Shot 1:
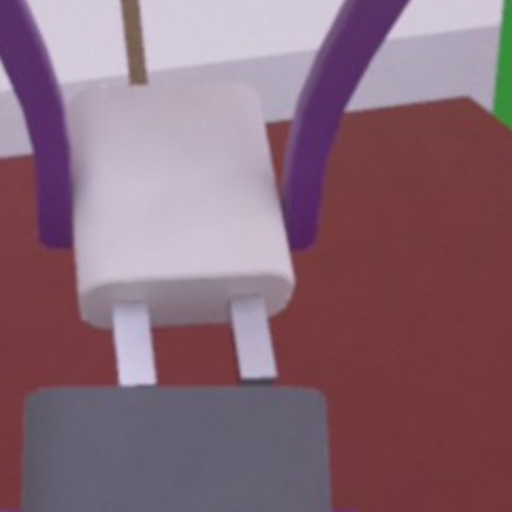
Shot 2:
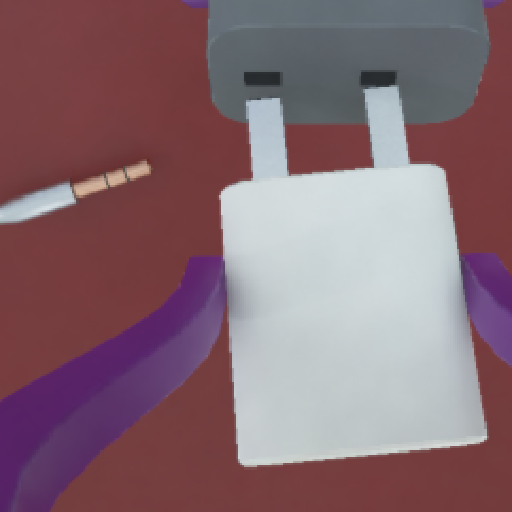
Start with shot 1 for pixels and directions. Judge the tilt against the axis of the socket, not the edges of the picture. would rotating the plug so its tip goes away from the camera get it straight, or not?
yes
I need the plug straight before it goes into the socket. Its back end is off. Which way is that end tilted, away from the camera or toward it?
Away from the camera.
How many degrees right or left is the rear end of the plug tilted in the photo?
6° left.
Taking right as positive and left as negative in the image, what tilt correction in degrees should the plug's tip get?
-6°
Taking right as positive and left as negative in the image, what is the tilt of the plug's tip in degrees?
6°
